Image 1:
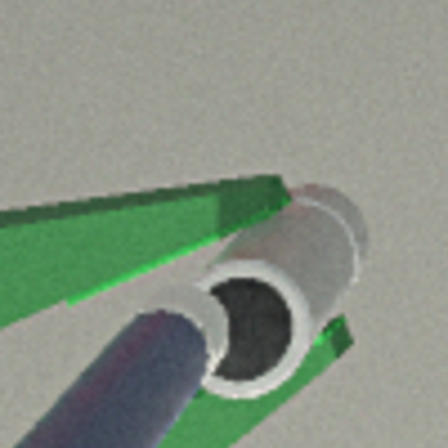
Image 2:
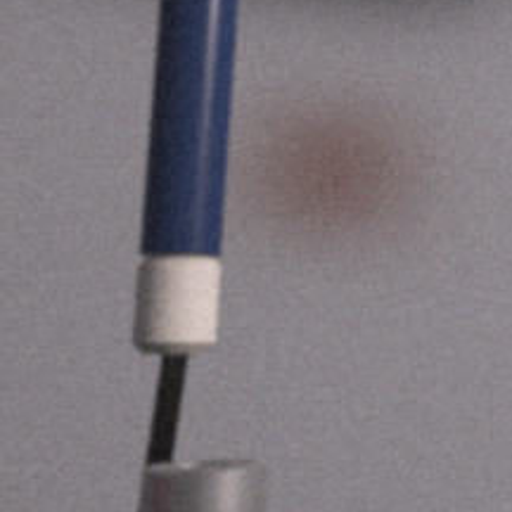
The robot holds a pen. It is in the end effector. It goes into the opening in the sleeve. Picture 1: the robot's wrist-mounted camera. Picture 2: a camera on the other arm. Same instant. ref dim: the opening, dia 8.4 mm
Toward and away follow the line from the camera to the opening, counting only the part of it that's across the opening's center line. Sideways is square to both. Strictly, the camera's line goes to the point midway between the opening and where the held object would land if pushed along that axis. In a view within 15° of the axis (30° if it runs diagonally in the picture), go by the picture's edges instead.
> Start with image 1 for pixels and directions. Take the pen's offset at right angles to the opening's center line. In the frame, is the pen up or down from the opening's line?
It's up from the line in the frame.

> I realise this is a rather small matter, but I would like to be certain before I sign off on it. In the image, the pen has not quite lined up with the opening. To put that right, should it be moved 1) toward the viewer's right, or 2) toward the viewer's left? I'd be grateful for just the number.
1

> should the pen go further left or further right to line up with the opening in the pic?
further right

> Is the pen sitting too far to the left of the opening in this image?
Yes
